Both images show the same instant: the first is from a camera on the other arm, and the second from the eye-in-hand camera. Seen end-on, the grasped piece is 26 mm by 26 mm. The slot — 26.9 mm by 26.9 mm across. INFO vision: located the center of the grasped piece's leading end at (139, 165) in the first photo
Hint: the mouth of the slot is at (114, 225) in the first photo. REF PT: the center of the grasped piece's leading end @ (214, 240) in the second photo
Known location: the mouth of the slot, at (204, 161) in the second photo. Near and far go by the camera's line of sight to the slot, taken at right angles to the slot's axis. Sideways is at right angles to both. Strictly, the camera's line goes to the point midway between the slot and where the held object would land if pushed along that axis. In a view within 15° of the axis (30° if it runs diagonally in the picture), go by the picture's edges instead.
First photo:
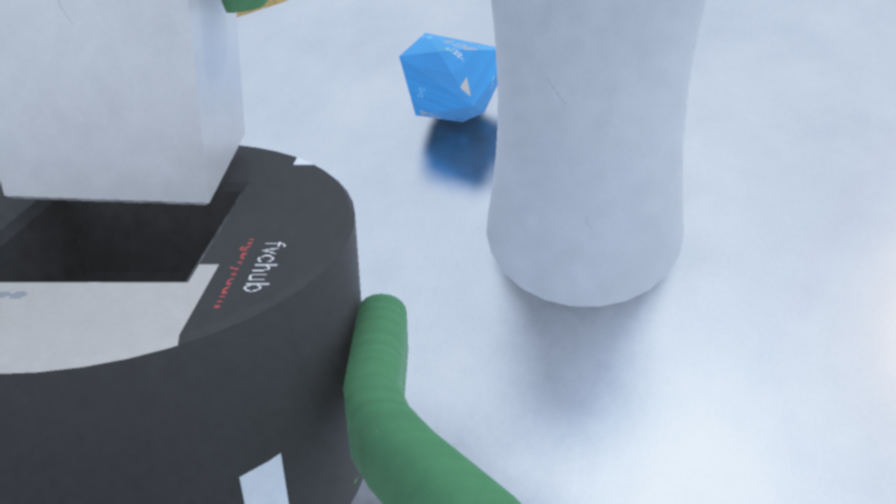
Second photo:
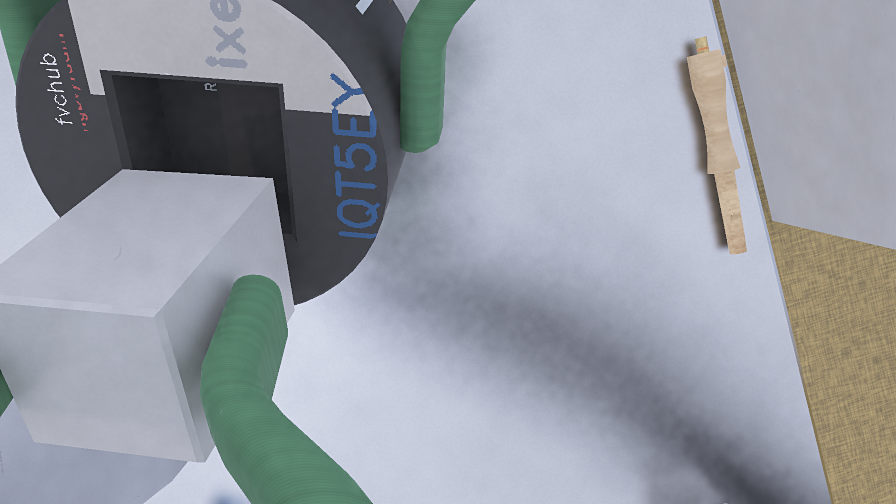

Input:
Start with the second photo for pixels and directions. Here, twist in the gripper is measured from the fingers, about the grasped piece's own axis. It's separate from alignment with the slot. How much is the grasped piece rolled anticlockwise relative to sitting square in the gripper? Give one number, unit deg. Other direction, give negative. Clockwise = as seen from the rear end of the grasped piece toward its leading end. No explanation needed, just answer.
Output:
0

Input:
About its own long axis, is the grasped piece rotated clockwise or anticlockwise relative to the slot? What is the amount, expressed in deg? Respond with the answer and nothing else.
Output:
anticlockwise, 4 degrees

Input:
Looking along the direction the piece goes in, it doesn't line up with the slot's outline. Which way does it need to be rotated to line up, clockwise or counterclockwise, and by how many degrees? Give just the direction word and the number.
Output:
clockwise 4

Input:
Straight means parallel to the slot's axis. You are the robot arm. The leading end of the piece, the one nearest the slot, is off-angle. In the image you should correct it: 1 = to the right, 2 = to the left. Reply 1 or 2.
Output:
2

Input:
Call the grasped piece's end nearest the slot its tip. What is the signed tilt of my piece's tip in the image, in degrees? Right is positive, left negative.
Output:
4°

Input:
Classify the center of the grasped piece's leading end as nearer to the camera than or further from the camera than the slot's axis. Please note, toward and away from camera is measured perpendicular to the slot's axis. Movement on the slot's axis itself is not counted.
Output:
further

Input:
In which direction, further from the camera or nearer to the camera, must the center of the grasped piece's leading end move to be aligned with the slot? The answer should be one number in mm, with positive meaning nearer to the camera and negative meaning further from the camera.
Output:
9.8

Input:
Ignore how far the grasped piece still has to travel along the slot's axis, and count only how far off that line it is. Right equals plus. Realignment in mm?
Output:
-9.0 mm

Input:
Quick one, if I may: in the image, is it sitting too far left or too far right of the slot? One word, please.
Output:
right

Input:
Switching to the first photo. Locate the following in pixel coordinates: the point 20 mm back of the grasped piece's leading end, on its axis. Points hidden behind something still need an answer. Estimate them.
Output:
(118, 27)

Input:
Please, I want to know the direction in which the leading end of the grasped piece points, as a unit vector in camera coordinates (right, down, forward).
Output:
[-0.07, 0.87, 0.49]

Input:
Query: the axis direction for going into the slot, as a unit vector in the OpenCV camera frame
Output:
[0.00, 0.88, 0.48]

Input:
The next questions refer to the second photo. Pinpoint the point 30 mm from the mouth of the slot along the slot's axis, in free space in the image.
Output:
(115, 262)

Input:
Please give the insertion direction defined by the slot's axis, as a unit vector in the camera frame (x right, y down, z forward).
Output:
[0.10, -0.54, 0.84]

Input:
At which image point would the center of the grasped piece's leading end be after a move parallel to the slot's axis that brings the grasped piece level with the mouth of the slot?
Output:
(221, 230)

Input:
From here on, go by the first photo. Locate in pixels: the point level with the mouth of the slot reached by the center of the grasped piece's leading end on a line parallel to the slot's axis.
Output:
(144, 185)
